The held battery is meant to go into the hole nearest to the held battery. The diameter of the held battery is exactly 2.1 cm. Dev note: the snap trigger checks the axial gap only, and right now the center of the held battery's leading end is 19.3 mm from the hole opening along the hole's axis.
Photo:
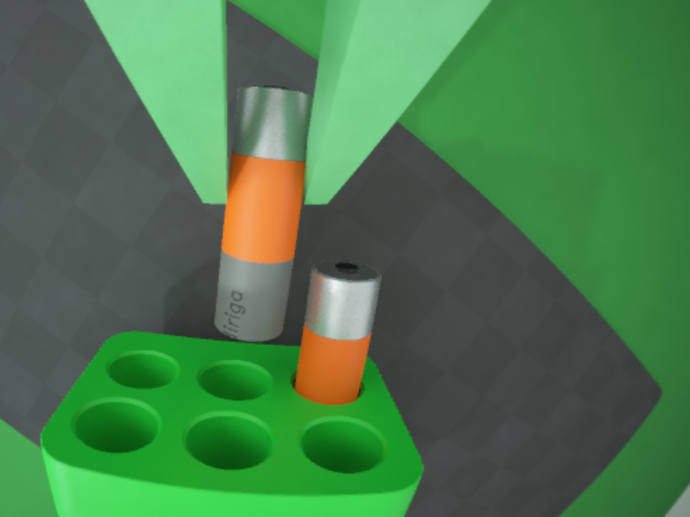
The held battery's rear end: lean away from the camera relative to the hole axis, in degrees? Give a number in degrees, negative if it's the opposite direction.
-2
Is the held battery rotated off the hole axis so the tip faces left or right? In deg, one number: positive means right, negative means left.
-2
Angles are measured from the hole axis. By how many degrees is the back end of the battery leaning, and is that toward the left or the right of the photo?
2°, toward the right.
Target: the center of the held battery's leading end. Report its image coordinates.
(248, 325)
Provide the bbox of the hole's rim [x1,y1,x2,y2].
[199, 361, 269, 398]
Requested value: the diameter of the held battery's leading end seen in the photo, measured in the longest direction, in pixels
68 px
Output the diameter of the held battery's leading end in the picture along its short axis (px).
30 px
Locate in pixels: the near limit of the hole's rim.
(232, 398)
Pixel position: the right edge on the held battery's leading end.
(282, 329)
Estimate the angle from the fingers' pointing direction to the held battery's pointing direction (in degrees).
45°
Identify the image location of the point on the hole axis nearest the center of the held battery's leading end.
(239, 326)
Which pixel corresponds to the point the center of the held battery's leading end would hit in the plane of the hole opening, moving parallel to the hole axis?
(243, 377)
